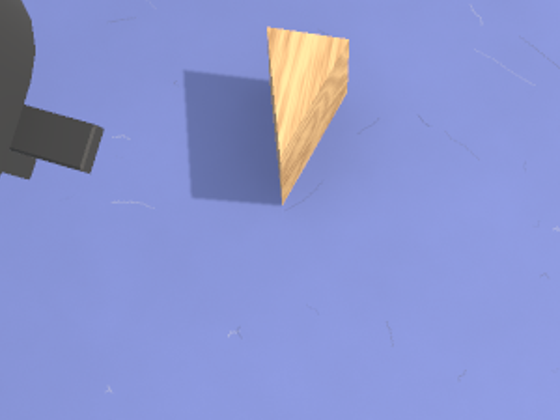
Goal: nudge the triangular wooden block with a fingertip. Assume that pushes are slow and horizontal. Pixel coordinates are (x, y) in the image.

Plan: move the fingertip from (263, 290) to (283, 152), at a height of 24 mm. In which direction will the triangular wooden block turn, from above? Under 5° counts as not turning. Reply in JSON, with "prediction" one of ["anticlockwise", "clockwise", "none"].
{"prediction": "none"}
